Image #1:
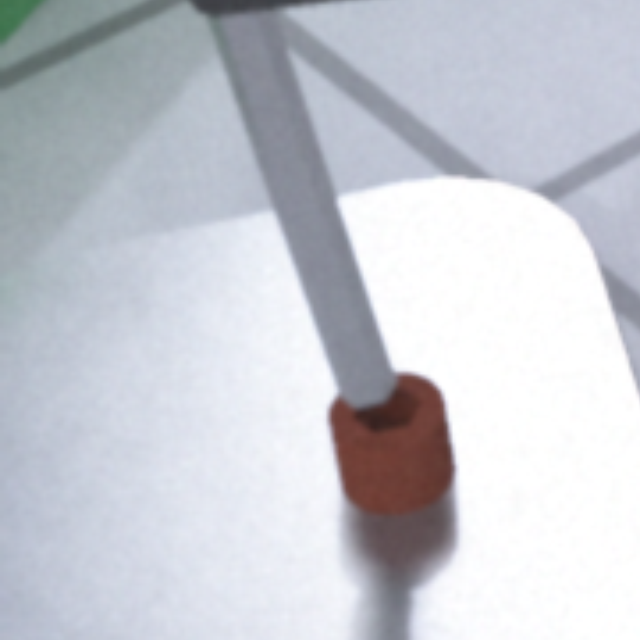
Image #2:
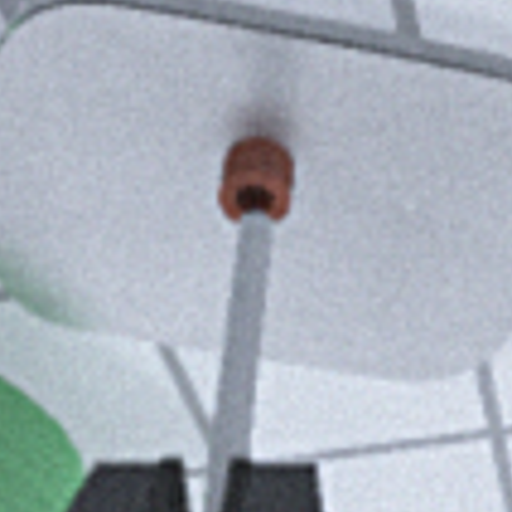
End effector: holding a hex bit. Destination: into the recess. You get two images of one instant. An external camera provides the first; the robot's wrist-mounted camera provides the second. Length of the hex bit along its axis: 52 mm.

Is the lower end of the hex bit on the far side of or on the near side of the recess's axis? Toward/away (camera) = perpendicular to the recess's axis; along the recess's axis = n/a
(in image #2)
far side
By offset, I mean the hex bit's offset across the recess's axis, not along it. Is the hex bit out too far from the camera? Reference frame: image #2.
Yes
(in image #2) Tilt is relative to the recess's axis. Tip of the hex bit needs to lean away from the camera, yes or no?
Yes
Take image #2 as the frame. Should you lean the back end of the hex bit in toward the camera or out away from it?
toward
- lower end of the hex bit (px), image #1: (369, 389)
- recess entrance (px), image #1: (387, 409)
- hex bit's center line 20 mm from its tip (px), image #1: (290, 158)
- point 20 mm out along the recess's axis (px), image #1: (343, 173)
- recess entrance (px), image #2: (254, 200)
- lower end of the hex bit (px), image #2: (256, 223)
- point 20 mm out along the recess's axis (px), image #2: (238, 341)
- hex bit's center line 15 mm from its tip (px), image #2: (241, 339)
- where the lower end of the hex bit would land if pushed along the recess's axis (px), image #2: (258, 207)
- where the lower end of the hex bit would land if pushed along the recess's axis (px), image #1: (374, 417)
